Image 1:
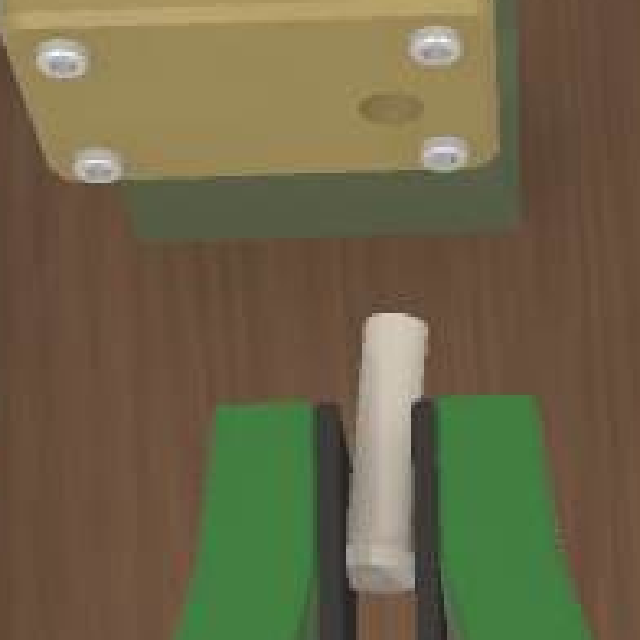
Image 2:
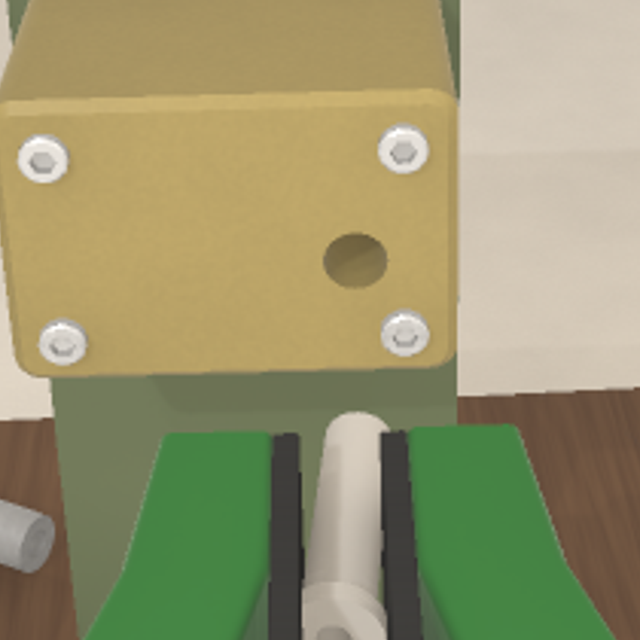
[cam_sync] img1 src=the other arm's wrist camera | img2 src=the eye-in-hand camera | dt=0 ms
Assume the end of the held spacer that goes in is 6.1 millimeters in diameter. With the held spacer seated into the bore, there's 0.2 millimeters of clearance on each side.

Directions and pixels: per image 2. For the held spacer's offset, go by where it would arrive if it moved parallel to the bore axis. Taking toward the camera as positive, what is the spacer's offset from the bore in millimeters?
-7.3 mm
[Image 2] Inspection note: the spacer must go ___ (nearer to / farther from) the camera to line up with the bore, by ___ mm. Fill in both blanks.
Nearer to, 7.3 mm
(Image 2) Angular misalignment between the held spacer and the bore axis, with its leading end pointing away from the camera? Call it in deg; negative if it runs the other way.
0
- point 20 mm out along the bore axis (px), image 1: x=395, y=297
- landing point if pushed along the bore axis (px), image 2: x=353, y=323
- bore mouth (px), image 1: x=391, y=109
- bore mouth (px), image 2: x=355, y=261
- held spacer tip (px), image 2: x=358, y=439
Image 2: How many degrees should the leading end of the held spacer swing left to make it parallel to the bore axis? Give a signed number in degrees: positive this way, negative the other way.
6
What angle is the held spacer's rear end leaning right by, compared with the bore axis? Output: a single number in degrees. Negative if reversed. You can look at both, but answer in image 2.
-6
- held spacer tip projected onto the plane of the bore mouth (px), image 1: x=392, y=145
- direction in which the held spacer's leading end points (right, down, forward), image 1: [0.07, -0.96, 0.27]
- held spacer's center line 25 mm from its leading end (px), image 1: x=375, y=567
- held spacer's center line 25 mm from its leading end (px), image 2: x=335, y=629
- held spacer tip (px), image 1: x=396, y=326
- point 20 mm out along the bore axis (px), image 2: x=361, y=375
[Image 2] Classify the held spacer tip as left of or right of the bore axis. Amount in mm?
left, 0.5 mm
